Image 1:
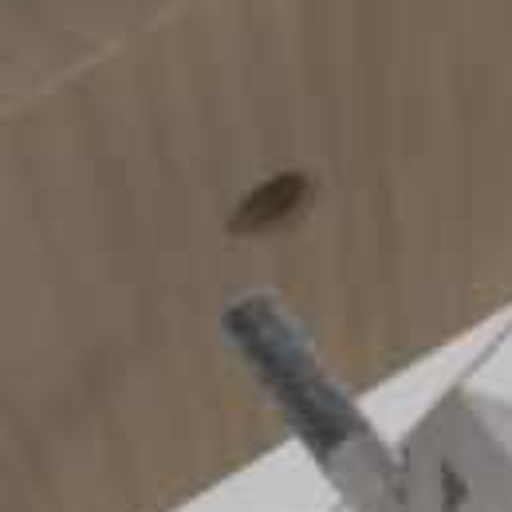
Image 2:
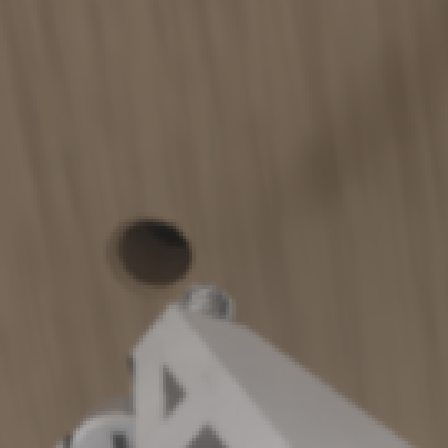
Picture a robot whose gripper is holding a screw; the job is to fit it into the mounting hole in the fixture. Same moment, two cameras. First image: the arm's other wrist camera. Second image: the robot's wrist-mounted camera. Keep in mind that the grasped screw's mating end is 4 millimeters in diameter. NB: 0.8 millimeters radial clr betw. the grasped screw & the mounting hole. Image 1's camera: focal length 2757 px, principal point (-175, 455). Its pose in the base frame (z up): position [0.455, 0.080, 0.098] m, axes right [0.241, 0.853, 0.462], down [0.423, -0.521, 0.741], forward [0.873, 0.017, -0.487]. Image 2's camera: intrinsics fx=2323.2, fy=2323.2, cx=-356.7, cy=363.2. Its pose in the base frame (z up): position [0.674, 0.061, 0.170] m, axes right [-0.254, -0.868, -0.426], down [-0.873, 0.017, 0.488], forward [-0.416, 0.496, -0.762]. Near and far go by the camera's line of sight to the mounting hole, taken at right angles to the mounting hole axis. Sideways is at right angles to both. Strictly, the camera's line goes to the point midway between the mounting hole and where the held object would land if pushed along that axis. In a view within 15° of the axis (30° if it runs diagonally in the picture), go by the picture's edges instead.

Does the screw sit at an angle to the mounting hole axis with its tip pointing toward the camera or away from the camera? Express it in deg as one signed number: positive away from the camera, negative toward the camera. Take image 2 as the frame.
0
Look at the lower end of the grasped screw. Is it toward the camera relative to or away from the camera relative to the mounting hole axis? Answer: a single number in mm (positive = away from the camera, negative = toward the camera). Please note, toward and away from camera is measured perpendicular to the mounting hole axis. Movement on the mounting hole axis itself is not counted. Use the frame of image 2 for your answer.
-1.6
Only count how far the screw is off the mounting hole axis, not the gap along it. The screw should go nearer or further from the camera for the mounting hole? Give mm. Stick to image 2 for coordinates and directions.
Further, 1.6 mm.
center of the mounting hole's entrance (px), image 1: (271, 212)
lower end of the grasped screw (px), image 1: (242, 309)
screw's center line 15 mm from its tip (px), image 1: (386, 501)
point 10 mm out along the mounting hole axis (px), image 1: (364, 332)
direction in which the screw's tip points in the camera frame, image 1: [-0.46, -0.74, 0.49]
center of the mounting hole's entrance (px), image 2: (152, 257)
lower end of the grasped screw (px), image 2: (207, 307)
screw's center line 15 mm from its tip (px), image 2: (153, 413)
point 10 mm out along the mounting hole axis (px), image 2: (115, 321)
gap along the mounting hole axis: 5.3 mm
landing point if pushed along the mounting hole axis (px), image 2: (224, 273)
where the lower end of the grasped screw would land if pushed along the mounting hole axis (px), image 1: (194, 244)
